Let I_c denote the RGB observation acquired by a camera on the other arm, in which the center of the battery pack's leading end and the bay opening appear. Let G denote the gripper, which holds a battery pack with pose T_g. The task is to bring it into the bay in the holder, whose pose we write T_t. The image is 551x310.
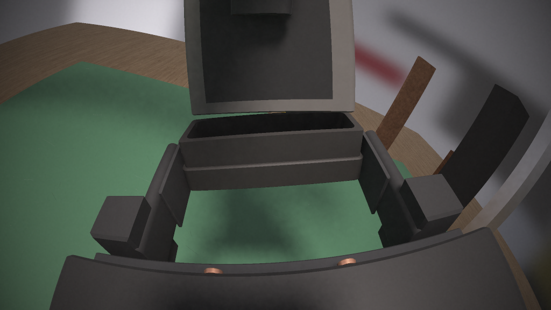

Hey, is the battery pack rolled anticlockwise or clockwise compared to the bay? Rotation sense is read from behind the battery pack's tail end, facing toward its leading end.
clockwise
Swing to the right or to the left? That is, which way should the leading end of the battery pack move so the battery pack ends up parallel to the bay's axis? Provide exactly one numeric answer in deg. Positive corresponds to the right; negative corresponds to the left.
0
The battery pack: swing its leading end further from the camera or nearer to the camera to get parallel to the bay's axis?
further
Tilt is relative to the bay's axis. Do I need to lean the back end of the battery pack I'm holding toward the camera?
Yes.
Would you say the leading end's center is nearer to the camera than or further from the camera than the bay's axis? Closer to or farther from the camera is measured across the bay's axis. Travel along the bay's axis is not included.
further
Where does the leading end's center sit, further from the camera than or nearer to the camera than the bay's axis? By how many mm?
further, 3.4 mm
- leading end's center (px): (270, 108)
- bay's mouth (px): (270, 123)
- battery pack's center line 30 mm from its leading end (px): (267, 39)
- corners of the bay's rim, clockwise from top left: (196, 121), (343, 111), (356, 127), (185, 139)
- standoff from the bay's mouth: 5.2 mm
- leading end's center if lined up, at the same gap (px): (269, 111)
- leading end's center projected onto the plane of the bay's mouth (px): (271, 120)
